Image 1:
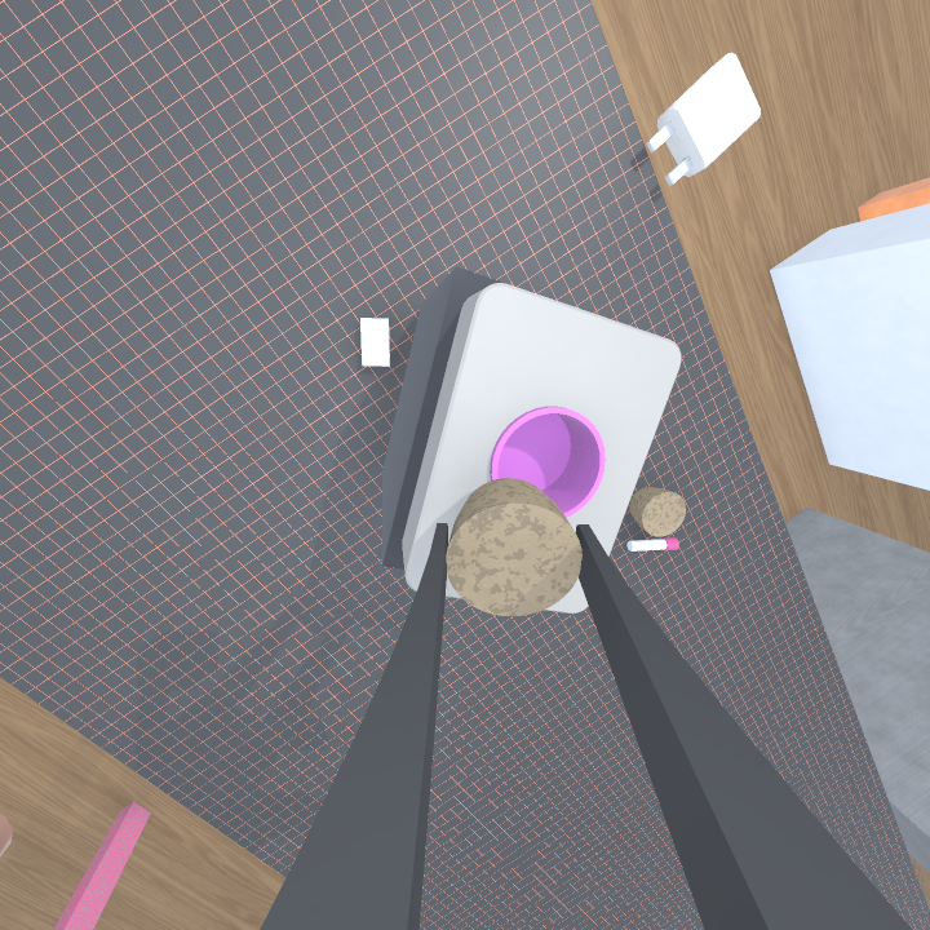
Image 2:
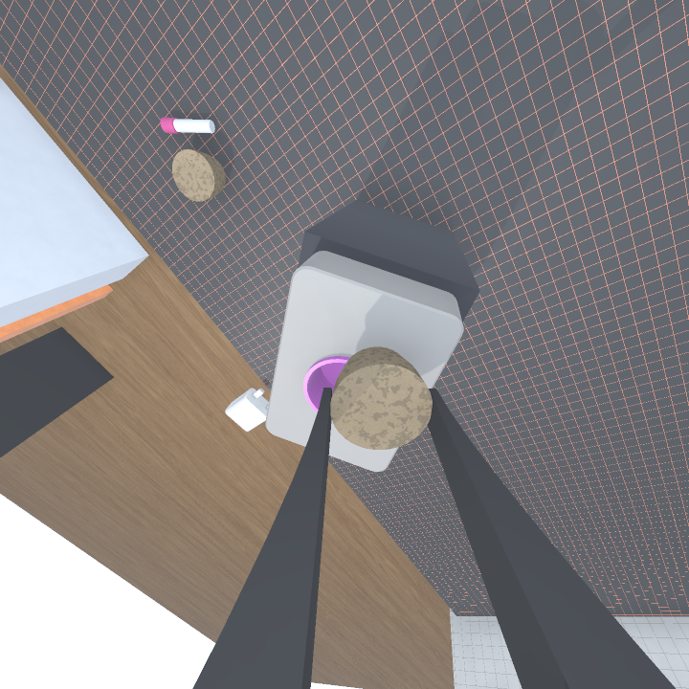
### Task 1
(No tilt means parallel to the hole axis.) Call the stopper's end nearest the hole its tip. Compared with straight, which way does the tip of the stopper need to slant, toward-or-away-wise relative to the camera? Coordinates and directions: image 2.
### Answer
Toward the camera

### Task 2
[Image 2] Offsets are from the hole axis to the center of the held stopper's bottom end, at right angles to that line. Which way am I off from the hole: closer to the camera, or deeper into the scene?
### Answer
Closer to the camera.

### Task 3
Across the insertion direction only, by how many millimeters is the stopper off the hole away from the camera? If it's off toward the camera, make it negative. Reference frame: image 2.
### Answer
-17.2 mm

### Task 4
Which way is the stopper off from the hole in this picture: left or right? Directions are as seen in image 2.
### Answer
right

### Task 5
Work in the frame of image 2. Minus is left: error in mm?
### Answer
11.8 mm

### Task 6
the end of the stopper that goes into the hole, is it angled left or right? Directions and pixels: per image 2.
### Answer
left

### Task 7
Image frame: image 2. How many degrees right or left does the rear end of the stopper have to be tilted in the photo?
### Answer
10° left.

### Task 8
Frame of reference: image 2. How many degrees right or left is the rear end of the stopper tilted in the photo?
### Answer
10° right.
